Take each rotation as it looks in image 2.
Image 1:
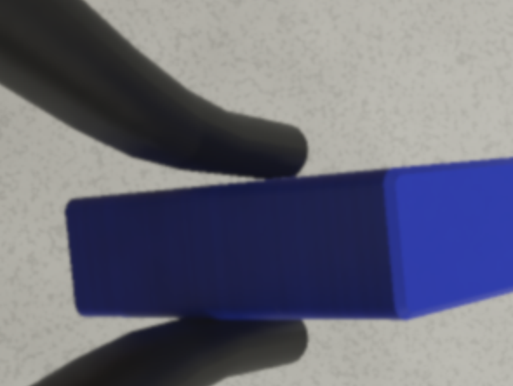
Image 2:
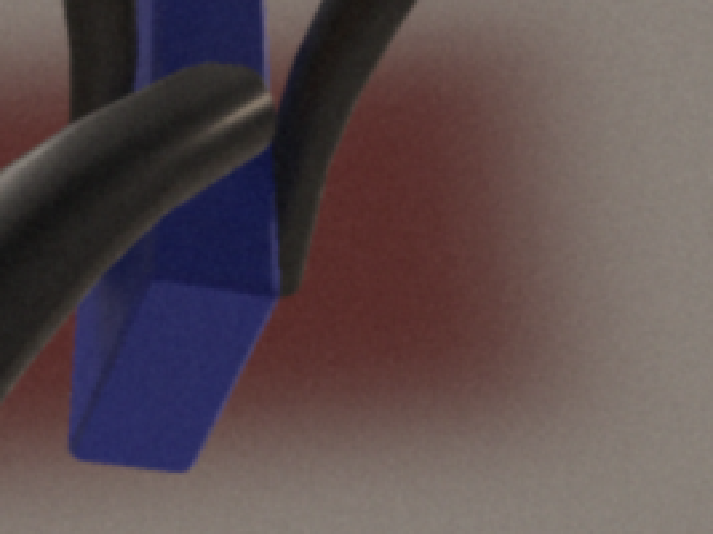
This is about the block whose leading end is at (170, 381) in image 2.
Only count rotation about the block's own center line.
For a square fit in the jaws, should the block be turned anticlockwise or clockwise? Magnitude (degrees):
anticlockwise, 6 deg
